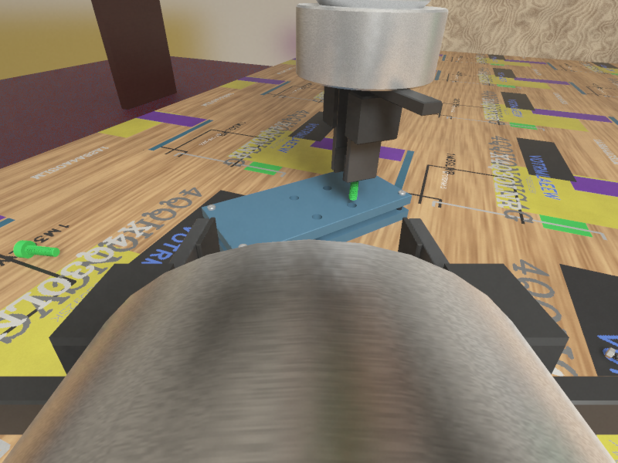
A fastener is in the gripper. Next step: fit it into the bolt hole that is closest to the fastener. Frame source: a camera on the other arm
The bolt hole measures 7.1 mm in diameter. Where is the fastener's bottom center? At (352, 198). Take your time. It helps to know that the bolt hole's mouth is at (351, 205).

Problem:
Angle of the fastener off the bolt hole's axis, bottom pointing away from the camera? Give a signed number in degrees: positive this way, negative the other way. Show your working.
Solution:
Bottom at (352, 198)
10 mm back along its center line: (354, 185)
If it were straight, that would be at (354, 185)
The difference has a component of 0.0 px nearer to the camera
At about 0.66 px/mm, that's 0.0 / 0.66 = 0.0 mm
Its upper end leans asin(0.0 / 10) = 0° that way
Answer: 0
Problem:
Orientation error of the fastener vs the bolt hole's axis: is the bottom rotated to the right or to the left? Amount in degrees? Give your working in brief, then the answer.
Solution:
Bottom at (352, 198)
10 mm back along its center line: (354, 185)
If it were straight, that would be at (354, 185)
The difference has a component of 0.0 px to the right
At about 1.45 px/mm, that's 0.0 / 1.45 = 0.0 mm
Its upper end leans asin(0.0 / 10) = 0° that way
Answer: 0°
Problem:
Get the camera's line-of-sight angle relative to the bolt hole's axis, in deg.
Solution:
60°
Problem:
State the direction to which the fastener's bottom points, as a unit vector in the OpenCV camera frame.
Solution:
[-0.03, 0.82, 0.58]
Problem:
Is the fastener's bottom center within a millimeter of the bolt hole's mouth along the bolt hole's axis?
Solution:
No
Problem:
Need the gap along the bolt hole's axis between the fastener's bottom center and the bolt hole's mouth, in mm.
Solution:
5.6 mm
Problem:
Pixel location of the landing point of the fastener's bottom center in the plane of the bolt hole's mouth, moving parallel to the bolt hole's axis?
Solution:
(352, 205)
